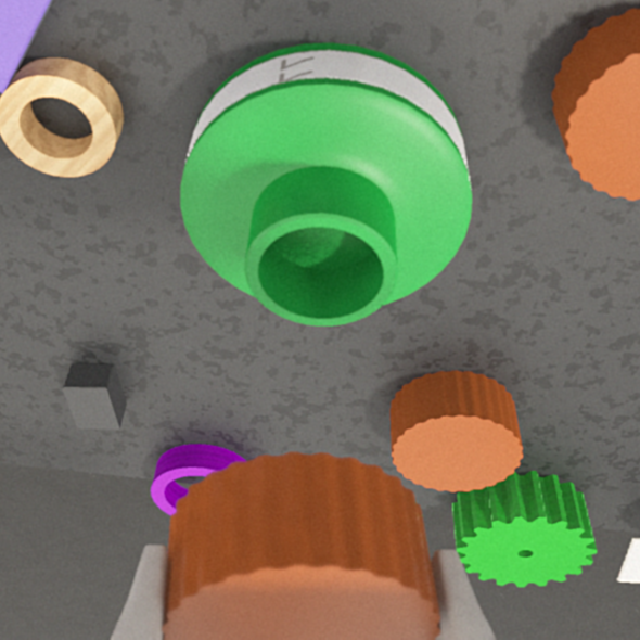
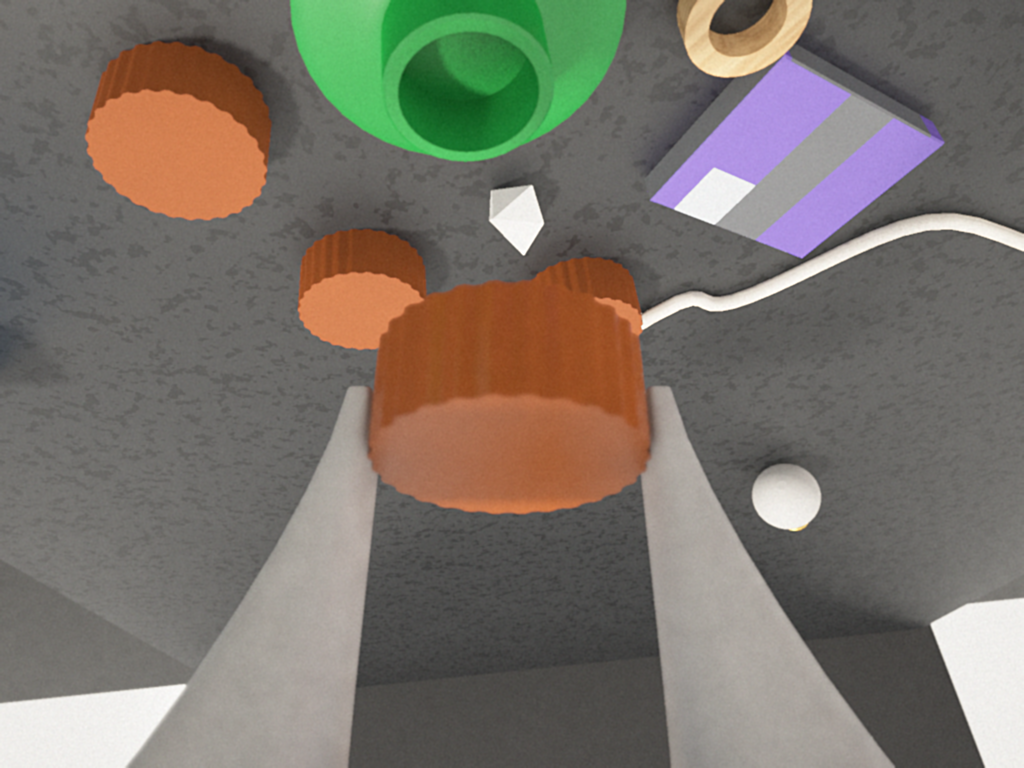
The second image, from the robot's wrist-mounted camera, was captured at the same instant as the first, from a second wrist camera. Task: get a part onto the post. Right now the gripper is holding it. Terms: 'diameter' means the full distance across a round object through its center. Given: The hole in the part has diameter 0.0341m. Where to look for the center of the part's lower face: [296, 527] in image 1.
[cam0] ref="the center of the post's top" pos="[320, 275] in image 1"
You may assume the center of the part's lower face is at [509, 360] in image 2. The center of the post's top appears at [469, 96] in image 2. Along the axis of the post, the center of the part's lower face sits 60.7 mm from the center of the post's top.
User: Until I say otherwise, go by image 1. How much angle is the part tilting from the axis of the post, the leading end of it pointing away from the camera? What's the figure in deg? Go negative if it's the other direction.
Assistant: 1
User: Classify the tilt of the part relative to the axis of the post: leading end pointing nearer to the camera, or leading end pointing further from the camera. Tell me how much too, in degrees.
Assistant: further, 1 deg
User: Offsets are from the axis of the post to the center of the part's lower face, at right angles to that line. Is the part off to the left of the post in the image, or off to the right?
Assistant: It's off to the left.
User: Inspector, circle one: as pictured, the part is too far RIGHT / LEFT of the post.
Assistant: Left
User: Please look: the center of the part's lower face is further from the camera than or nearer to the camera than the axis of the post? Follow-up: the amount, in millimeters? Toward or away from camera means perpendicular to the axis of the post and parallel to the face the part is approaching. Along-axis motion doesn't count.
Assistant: nearer, 1.7 mm
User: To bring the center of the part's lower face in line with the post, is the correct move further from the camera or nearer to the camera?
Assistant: further
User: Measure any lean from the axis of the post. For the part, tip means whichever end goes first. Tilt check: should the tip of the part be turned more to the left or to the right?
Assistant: right
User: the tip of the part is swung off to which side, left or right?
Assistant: left
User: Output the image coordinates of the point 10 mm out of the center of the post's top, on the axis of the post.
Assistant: [318, 308]
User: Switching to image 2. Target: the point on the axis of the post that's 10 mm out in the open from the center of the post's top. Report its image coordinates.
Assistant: [473, 131]
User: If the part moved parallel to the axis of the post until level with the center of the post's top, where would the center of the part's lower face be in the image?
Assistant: [479, 102]
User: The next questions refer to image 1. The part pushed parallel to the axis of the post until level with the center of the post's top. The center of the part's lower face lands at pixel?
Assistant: [312, 268]
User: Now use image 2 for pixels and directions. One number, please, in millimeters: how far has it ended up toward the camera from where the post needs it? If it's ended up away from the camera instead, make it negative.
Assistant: -1.7 mm
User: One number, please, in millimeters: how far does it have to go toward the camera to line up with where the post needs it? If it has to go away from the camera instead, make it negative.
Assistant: +1.7 mm
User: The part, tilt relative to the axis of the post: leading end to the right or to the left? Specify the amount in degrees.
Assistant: right, 6 deg
